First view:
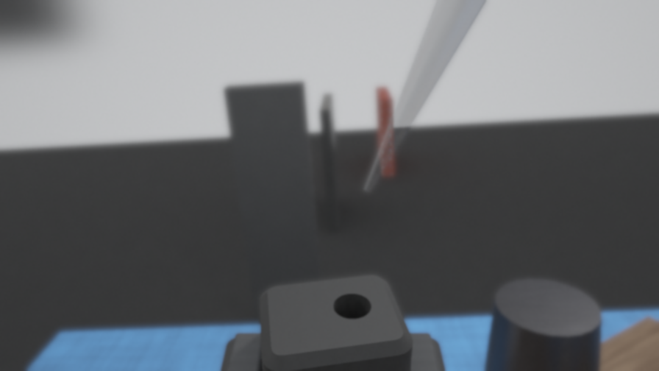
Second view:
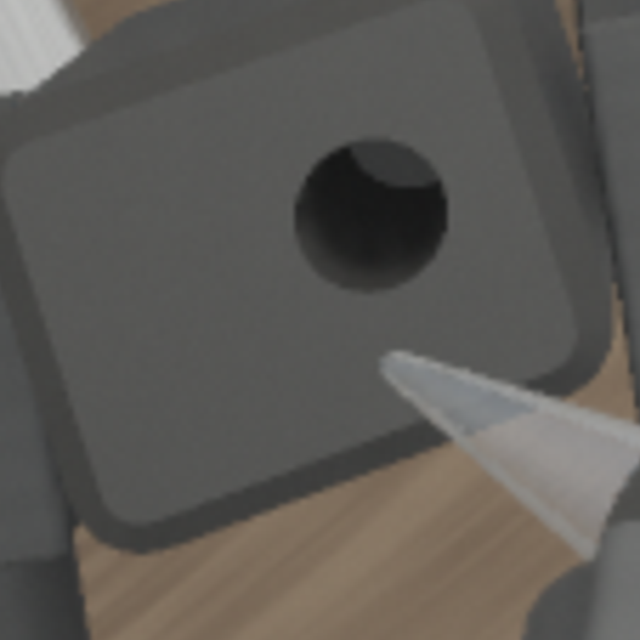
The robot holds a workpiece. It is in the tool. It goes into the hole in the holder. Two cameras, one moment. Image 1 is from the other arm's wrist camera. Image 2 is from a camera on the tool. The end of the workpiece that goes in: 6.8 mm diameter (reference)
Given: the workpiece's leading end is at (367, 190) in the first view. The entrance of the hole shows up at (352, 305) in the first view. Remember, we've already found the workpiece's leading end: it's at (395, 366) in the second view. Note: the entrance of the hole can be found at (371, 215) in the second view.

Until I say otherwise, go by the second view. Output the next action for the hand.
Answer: Swing the workpiece's tail end 22.2° left, pivoting on its leading end. Shift the workpiece 2.9 mm left and 2.4 mm toward the top of the picture. Then push it straight in.
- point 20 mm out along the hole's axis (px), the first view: (352, 222)
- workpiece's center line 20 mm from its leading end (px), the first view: (417, 88)
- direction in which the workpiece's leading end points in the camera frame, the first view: [-0.36, 0.80, 0.48]
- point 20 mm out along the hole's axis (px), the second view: (342, 281)
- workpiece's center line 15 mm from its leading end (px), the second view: (515, 434)
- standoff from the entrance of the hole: 28.2 mm
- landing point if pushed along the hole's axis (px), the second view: (427, 261)
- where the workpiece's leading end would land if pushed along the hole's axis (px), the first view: (365, 315)
